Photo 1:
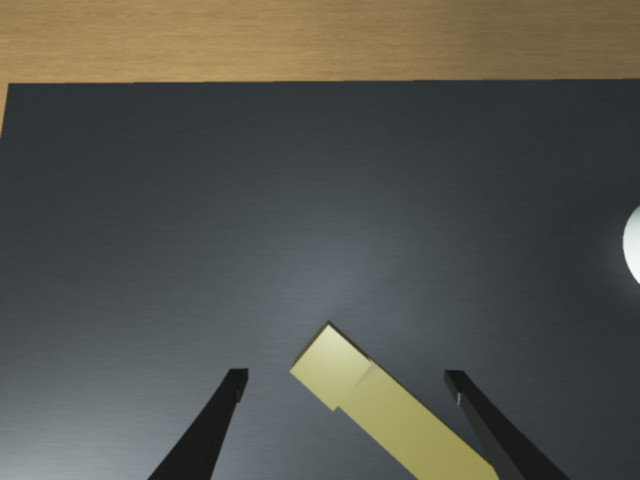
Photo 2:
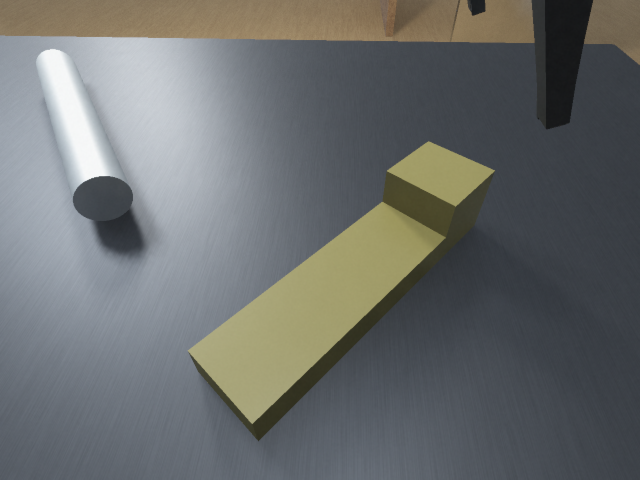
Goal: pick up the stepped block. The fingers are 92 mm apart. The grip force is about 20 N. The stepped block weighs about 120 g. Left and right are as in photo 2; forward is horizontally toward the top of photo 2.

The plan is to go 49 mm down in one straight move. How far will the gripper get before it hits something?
All the way
